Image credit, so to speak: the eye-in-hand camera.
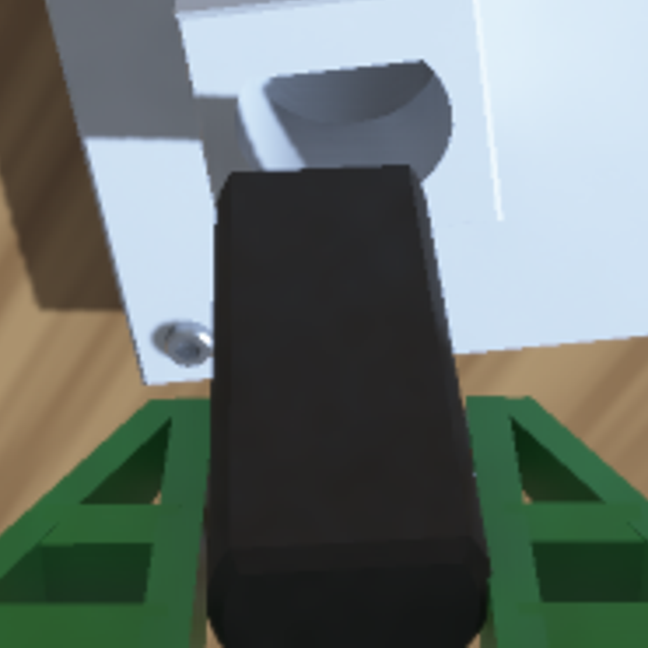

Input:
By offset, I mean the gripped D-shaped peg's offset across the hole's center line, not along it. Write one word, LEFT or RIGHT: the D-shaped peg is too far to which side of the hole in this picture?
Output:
LEFT

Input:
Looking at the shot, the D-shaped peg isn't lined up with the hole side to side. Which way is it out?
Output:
Left

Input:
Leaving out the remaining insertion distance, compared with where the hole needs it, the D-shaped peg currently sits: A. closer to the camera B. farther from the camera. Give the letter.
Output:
B

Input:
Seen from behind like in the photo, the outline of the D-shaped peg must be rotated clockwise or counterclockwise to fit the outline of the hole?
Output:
counterclockwise

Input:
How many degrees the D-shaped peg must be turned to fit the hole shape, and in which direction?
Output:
7° counterclockwise

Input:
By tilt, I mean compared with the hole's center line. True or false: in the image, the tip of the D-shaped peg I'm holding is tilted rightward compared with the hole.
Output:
False

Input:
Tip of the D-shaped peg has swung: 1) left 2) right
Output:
1
